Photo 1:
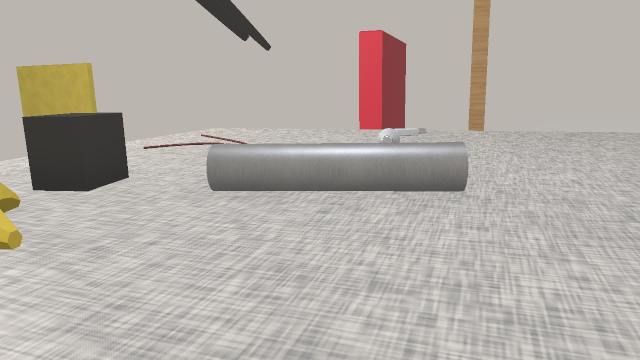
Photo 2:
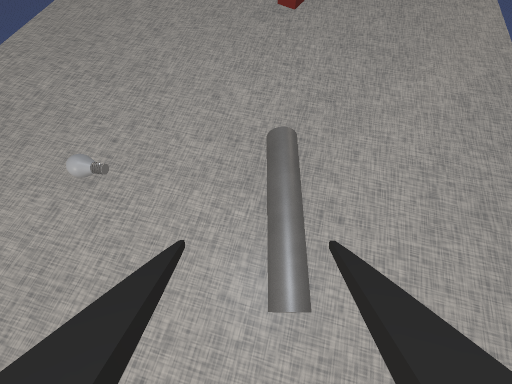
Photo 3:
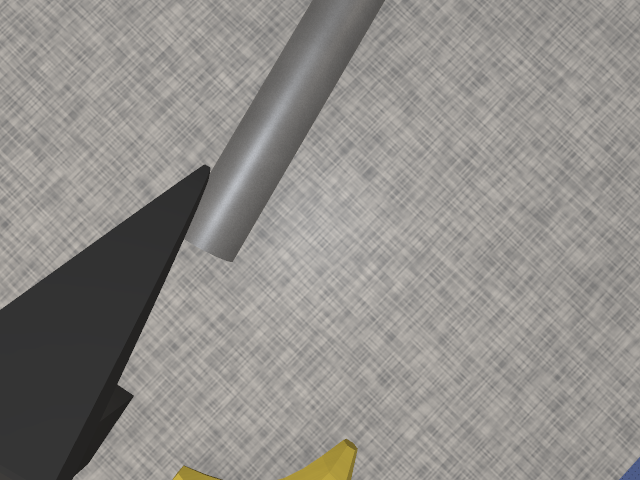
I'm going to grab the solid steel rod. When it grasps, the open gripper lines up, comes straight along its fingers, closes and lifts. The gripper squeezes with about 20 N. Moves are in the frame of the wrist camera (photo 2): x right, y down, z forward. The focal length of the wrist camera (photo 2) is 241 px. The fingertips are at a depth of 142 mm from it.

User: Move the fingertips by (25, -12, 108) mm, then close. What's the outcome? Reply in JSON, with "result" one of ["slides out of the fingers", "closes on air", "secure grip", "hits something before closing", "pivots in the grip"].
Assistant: {"result": "slides out of the fingers"}

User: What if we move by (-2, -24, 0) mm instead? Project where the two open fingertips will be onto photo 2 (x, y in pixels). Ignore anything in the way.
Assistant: (181, 203) and (325, 203)

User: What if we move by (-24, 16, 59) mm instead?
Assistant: (177, 247) and (279, 247)

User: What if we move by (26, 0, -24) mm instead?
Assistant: (224, 253) and (398, 254)

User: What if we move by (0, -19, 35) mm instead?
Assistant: (198, 206) and (314, 206)

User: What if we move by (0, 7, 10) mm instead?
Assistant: (189, 251) and (324, 251)

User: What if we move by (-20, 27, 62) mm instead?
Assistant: (183, 260) and (283, 260)

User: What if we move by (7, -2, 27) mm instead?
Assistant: (206, 232) and (327, 232)

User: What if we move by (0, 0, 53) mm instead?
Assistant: (204, 229) and (309, 229)
